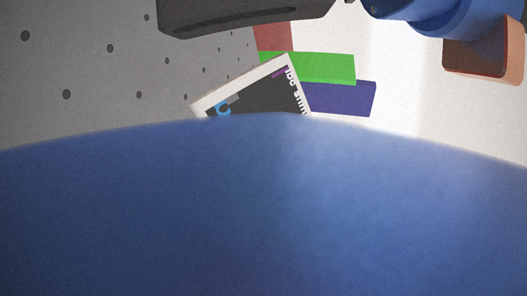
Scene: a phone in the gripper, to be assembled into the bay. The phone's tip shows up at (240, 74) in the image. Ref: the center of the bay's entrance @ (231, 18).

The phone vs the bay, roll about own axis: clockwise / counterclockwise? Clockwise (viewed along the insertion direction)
clockwise
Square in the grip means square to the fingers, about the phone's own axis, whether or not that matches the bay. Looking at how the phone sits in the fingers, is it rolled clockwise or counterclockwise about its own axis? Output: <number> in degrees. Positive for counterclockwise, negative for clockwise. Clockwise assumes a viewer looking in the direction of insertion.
-36
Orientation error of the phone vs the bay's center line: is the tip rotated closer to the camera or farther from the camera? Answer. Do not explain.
closer
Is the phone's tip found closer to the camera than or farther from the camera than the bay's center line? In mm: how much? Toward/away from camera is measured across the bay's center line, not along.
6.8 mm farther
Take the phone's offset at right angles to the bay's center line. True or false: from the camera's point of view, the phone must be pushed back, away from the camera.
False
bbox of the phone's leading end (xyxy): [189, 52, 287, 104]
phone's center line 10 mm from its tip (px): (250, 95)
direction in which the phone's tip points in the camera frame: [-0.40, -0.80, -0.44]
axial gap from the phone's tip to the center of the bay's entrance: 23.6 mm
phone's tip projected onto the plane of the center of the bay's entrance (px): (233, 22)
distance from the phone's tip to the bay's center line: 6.8 mm
